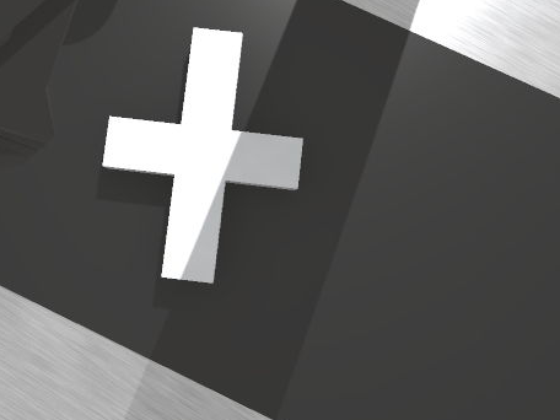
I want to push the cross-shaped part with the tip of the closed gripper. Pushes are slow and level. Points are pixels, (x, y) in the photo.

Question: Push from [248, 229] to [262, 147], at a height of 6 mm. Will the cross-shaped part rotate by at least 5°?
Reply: Yes
